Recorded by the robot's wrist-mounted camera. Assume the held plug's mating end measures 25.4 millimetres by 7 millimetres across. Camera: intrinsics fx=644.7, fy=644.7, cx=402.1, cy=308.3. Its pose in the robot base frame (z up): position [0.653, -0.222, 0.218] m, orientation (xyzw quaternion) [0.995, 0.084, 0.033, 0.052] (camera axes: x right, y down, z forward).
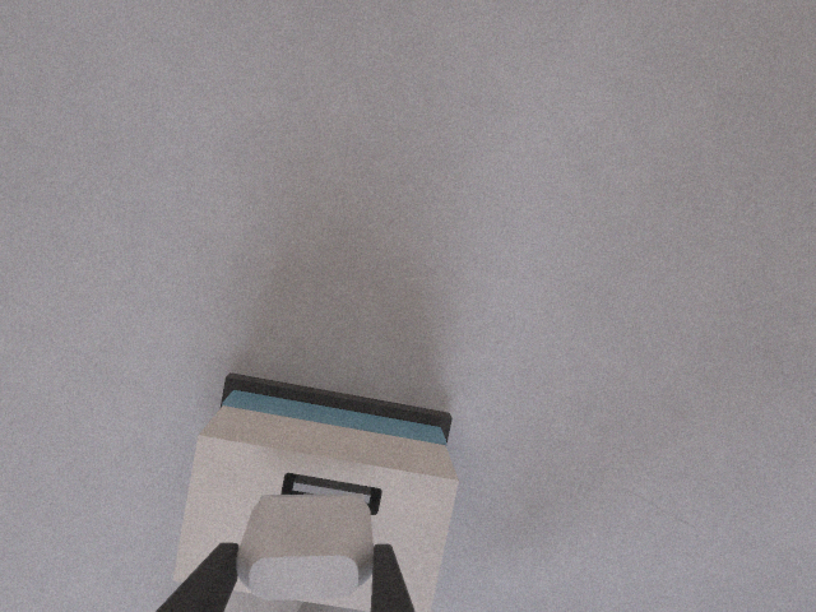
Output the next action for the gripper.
Turn the held plug 10 degrees clockwise, as seen from its back end. Shift the held plug 4 mm to the right. Then push it straight in.
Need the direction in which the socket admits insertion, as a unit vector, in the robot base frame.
[0.00, 0.00, -1.00]
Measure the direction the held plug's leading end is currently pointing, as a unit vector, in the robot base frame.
[-0.03, 0.00, -1.00]
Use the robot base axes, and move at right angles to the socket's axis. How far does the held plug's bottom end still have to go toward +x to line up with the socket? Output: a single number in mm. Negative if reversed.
4
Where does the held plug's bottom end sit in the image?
(312, 507)
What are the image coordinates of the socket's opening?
(331, 494)
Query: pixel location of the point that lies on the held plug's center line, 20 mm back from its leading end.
(308, 546)
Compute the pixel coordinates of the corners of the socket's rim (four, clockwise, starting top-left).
(284, 471), (383, 488), (377, 515), (279, 499)
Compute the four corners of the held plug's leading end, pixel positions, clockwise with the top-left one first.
(260, 494), (364, 492), (364, 520), (260, 522)
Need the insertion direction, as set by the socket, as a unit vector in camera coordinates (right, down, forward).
[-0.06, -0.11, 0.99]
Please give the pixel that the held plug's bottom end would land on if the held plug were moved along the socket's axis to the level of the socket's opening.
(315, 491)
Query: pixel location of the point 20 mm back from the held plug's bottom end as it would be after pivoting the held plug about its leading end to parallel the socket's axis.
(305, 545)
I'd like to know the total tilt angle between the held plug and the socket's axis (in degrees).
2
